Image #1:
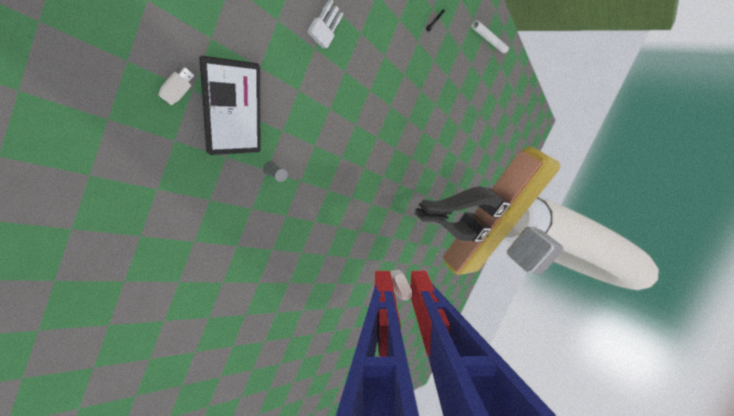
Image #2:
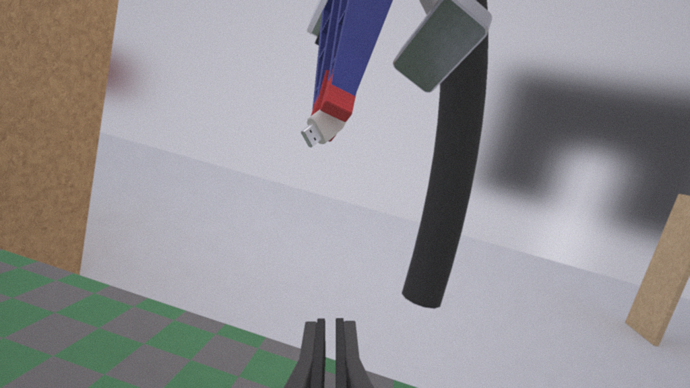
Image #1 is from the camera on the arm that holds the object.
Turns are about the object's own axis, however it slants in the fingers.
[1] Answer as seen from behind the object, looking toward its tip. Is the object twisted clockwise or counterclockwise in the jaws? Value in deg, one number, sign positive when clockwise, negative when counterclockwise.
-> -26
